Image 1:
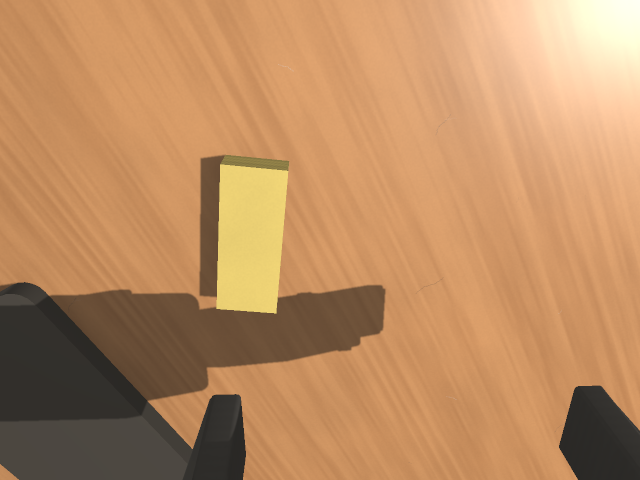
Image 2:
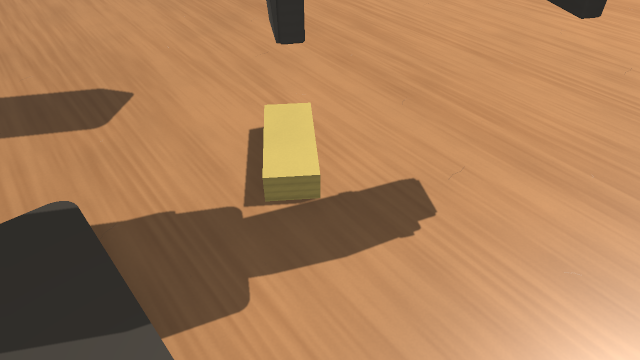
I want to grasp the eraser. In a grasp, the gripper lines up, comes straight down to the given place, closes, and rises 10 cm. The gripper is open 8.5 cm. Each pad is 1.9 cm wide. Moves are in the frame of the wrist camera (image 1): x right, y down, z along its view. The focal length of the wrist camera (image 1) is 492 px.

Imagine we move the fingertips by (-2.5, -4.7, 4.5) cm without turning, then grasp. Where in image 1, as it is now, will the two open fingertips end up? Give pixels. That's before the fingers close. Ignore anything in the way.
(191, 243) and (431, 239)

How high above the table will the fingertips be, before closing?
0.6 cm

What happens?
It's held firmly, and lifts cleanly.
